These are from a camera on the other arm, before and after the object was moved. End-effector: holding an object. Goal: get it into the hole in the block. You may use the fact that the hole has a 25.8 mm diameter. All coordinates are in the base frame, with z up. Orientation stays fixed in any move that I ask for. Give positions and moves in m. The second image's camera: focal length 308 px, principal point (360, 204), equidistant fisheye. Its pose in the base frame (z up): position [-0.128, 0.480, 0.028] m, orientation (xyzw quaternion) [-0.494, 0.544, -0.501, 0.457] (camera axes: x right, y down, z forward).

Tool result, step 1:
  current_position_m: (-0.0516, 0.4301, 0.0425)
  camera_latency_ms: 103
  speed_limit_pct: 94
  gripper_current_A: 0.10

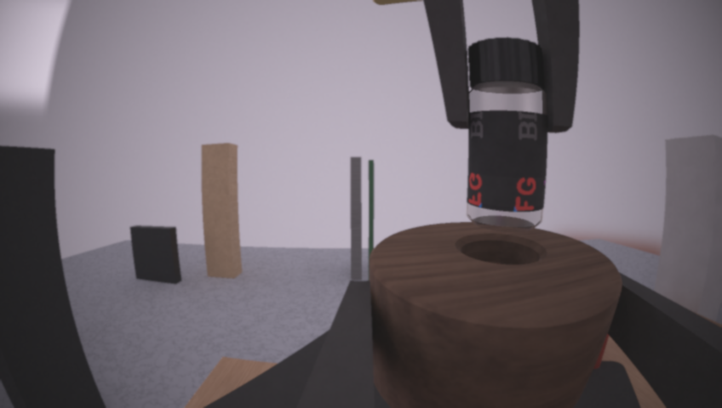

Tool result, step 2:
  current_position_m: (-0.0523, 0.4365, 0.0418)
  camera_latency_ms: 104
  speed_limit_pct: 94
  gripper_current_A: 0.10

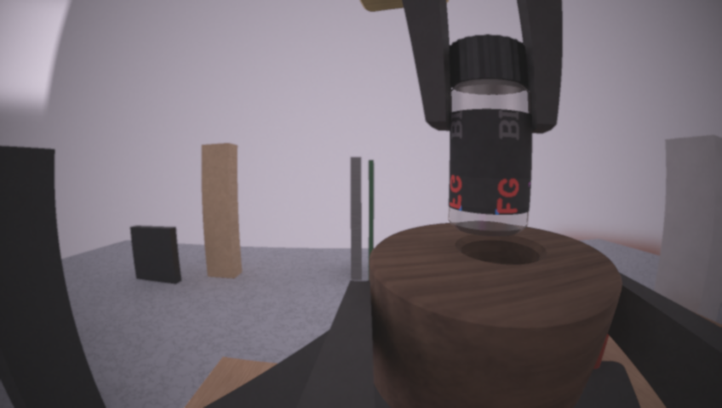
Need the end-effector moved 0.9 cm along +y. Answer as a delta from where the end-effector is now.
(0.0000, 0.0090, 0.0000)

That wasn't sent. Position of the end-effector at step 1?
(-0.0516, 0.4301, 0.0425)

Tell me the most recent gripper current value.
0.10 A
